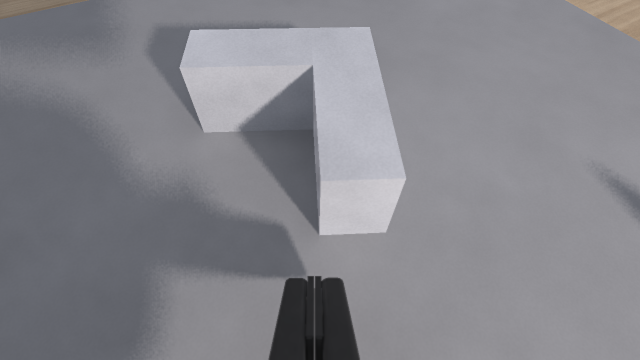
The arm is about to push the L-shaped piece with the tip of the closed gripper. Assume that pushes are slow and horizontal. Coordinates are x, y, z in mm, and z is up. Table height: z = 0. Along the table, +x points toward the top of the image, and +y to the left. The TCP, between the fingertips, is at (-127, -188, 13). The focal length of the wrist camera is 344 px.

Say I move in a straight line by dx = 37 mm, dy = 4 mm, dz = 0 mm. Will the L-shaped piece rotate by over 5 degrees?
No

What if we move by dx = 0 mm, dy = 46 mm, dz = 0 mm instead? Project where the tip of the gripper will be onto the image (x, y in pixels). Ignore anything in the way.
(157, 291)

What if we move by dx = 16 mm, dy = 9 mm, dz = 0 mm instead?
(286, 242)

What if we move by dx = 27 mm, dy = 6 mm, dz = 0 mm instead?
(298, 211)

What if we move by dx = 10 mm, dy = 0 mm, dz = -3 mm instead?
(314, 264)

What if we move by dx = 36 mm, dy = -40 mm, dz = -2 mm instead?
(426, 192)

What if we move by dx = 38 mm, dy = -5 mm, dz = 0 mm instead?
(329, 184)
